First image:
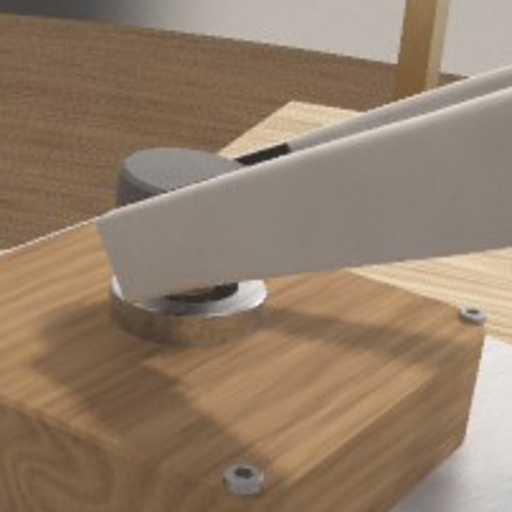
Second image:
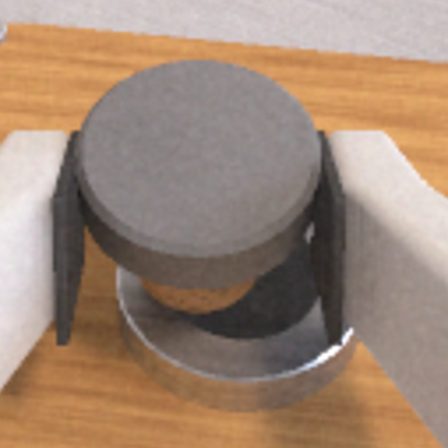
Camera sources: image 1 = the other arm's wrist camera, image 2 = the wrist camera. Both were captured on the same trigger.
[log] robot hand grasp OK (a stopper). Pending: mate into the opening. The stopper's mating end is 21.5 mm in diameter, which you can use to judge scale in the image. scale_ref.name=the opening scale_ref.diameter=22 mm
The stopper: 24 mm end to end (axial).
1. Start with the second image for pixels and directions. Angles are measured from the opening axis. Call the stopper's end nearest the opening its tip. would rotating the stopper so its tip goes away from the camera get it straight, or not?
no

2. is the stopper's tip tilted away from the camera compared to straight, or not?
yes

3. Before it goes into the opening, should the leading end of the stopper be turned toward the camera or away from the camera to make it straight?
toward

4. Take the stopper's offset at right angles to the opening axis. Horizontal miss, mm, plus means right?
-6 mm
